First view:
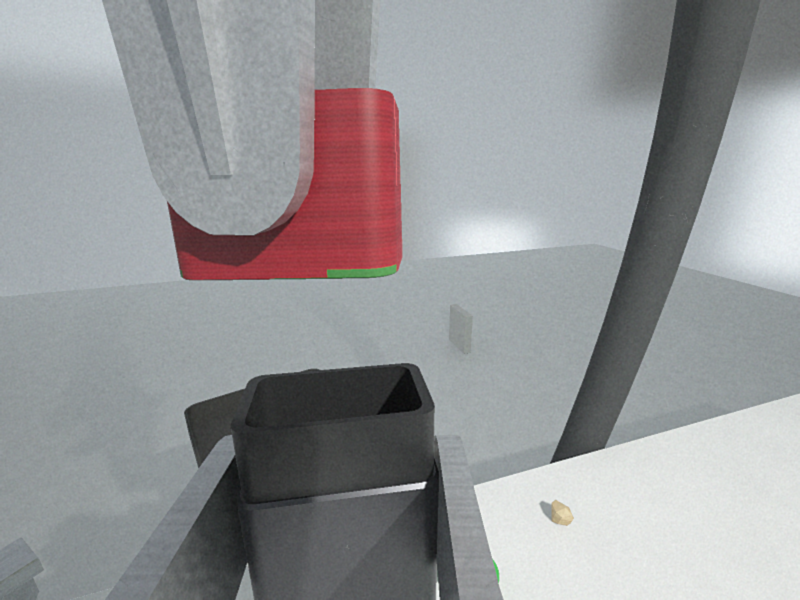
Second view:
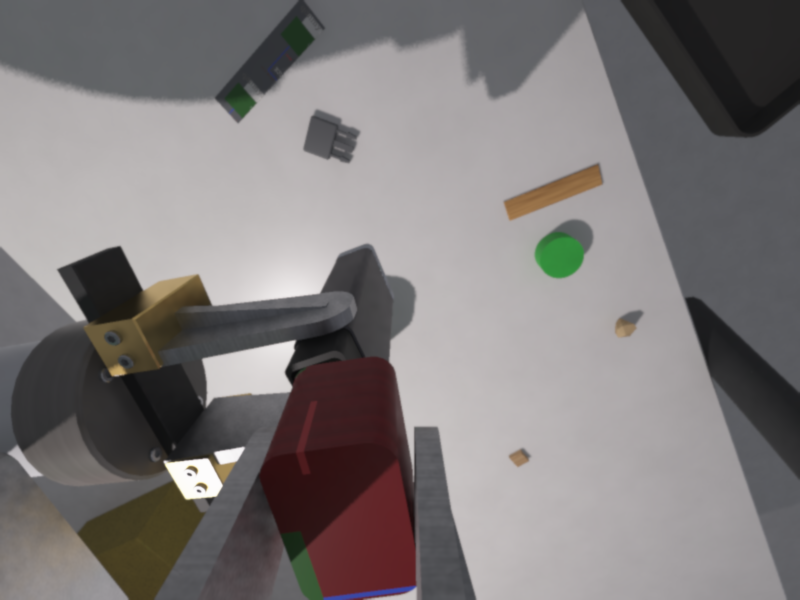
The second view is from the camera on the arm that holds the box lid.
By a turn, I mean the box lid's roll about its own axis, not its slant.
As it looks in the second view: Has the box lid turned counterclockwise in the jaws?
yes
